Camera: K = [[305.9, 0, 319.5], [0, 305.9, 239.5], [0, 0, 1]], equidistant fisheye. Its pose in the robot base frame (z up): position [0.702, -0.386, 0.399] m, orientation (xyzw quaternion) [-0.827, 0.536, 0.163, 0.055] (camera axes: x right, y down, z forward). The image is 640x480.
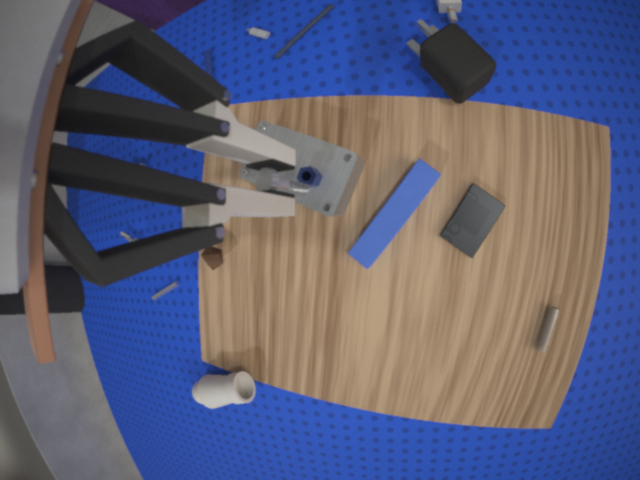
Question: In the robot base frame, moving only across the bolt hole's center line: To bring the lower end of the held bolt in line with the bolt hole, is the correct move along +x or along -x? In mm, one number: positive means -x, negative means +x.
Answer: -7.1

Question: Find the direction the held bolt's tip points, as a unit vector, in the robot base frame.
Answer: [0.06, -0.31, -0.95]

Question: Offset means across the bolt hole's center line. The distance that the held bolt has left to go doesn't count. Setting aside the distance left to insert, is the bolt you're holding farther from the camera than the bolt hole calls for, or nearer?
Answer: Nearer

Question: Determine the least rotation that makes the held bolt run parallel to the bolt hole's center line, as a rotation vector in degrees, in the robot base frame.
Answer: [18, 3, 0]

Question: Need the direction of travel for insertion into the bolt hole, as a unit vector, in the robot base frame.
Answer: [0.00, 0.00, -1.00]
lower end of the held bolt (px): (305, 188)
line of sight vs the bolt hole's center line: 22.8°

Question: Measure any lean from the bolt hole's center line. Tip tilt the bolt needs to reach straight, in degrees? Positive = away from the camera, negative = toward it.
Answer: +18.1°

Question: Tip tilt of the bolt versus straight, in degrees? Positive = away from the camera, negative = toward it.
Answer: -18.1°
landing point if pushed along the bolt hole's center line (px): (310, 189)
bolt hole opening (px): (306, 176)
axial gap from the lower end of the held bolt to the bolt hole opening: 8.7 mm
